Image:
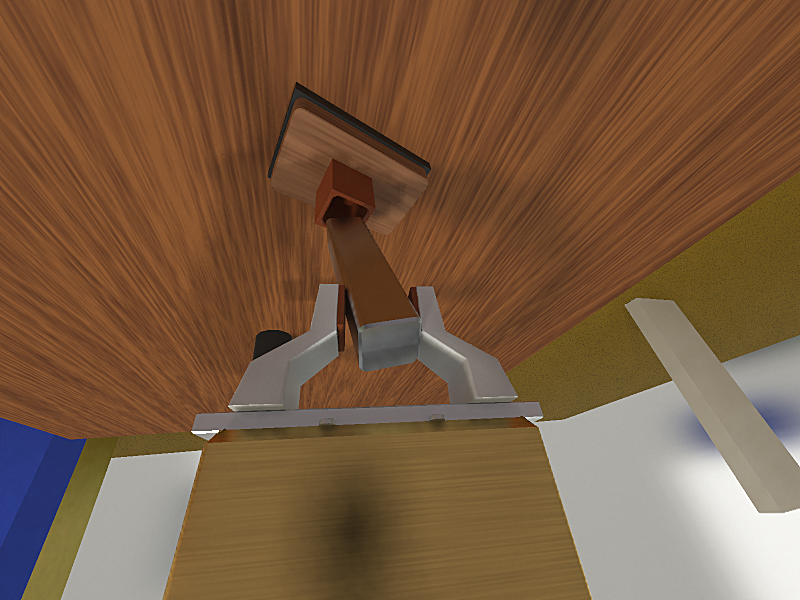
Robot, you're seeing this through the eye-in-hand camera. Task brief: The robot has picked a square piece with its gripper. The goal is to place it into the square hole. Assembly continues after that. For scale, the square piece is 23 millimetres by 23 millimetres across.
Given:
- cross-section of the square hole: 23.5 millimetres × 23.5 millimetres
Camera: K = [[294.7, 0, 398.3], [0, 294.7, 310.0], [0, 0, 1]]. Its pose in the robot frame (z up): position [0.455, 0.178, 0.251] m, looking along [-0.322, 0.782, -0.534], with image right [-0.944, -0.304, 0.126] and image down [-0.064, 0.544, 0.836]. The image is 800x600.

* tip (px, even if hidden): (345, 235)
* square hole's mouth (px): (344, 216)
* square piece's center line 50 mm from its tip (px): (361, 273)
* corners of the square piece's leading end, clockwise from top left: (327, 219), (361, 217), (362, 249), (330, 251)
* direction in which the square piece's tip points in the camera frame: [-0.29, -0.58, 0.76]
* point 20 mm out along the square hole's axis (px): (345, 238)
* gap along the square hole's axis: 14.9 mm
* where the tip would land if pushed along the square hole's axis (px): (344, 219)
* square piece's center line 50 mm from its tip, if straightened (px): (348, 299)

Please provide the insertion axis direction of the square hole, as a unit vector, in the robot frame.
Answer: [0.00, 0.00, -1.00]

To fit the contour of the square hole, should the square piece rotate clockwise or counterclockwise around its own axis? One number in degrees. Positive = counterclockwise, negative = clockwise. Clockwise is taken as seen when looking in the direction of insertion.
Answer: -26

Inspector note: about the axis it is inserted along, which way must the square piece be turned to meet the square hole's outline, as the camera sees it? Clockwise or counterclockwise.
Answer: clockwise

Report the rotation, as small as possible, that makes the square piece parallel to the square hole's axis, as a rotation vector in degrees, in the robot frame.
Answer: [-22, 4, 0]

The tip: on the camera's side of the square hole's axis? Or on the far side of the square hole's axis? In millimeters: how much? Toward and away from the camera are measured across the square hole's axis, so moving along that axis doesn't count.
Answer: far side, 2.1 mm

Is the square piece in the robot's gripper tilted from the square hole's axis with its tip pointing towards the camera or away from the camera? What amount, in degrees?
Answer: away, 21°

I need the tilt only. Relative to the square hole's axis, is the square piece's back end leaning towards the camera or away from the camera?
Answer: towards
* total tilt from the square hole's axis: 22°
